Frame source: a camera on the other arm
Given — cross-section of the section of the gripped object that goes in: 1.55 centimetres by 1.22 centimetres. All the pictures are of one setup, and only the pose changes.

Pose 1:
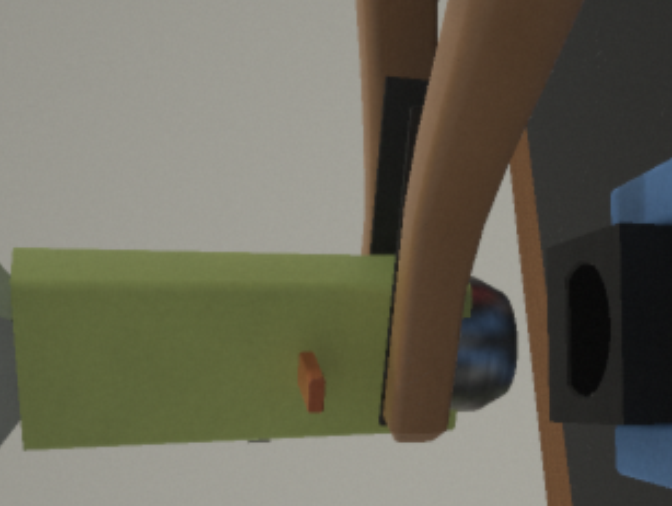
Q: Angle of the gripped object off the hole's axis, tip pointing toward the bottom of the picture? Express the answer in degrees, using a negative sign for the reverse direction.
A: -1

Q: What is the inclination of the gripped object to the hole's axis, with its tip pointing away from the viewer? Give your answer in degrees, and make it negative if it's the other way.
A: 1

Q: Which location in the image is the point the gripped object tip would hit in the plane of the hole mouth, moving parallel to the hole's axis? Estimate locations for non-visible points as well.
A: [578, 343]

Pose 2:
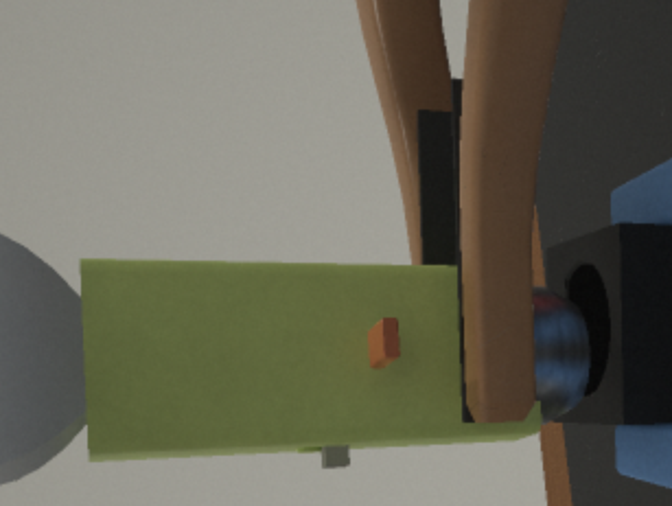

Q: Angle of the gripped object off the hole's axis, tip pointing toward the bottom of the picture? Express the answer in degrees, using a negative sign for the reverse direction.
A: -1

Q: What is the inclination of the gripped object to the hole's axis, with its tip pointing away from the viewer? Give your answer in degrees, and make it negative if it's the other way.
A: 1

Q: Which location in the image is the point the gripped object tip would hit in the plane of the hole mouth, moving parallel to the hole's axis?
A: [601, 354]
